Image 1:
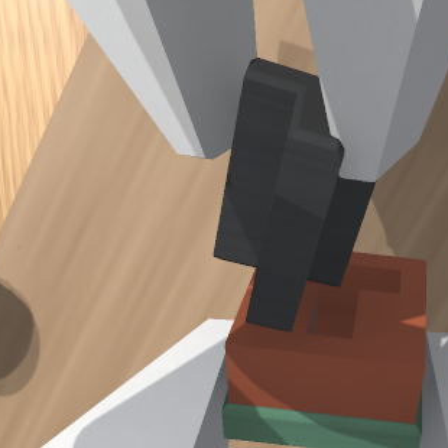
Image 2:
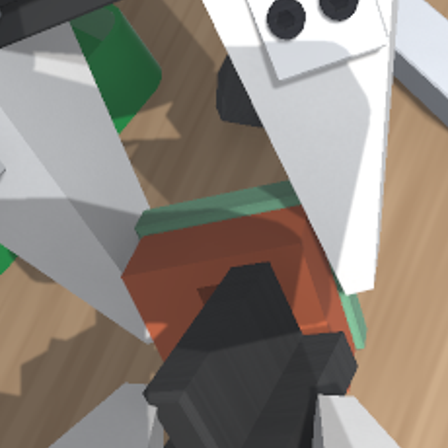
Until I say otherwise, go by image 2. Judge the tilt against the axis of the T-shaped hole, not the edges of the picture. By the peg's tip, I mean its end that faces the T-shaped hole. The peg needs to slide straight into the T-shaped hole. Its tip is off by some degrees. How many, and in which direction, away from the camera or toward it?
6 degrees, toward the camera.
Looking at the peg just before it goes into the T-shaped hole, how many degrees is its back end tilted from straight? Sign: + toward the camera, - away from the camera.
-6°
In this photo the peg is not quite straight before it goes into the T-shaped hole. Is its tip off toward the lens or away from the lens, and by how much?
Toward the lens, 6°
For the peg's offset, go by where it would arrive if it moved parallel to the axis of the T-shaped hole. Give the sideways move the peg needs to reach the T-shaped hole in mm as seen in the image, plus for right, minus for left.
-5.9 mm
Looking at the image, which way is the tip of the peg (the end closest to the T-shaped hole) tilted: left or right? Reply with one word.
right
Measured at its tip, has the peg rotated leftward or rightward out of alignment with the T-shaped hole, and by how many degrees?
Rightward, 11°
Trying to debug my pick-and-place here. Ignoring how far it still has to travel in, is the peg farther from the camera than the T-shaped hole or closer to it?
Closer
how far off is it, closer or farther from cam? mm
closer, 11.2 mm
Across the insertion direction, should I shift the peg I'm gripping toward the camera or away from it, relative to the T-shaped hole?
I should shift it away from the camera.
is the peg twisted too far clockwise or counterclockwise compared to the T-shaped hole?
counterclockwise
